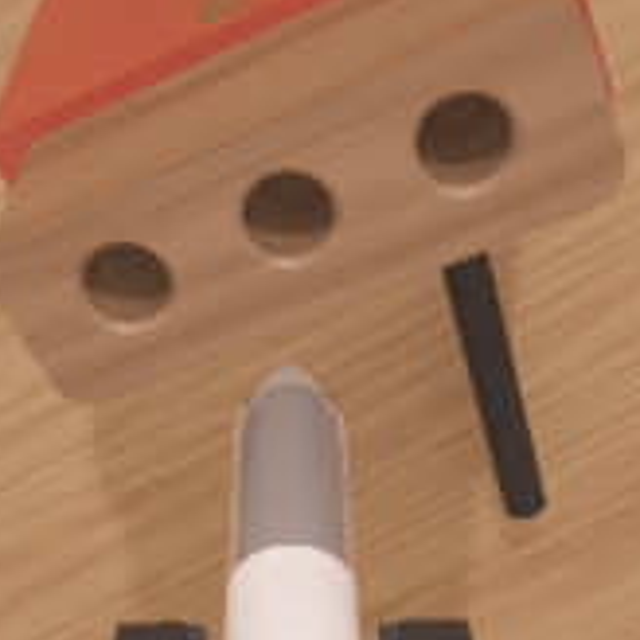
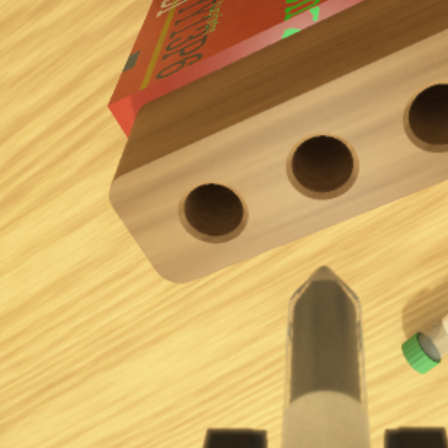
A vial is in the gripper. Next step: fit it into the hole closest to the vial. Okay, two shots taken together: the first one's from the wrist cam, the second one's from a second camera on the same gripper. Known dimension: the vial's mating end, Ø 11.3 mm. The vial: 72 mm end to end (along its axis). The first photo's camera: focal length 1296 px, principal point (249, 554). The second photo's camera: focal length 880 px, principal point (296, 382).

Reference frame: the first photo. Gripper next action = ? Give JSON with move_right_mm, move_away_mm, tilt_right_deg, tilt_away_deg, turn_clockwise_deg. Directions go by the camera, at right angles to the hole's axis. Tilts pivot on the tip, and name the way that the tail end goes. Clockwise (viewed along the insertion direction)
{"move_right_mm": 0.1, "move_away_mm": 0.0, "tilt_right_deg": 0, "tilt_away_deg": 0, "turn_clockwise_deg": 0}
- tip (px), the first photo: (289, 374)
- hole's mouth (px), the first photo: (288, 220)
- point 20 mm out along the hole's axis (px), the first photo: (289, 298)
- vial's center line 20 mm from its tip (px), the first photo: (290, 488)
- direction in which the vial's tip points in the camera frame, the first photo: [0.02, -0.66, 0.76]
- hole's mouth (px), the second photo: (322, 167)
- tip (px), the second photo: (324, 273)
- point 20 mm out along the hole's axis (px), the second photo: (323, 220)
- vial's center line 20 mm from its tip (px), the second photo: (324, 350)
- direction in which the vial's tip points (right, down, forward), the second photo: [0.02, -0.66, 0.76]
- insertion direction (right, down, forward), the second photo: [0.02, -0.66, 0.76]
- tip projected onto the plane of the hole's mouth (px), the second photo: (323, 167)
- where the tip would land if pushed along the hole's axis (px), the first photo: (288, 220)
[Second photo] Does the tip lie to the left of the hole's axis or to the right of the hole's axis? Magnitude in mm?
0.1 mm right
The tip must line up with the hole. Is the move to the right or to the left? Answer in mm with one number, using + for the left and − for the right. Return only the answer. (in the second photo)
0.1
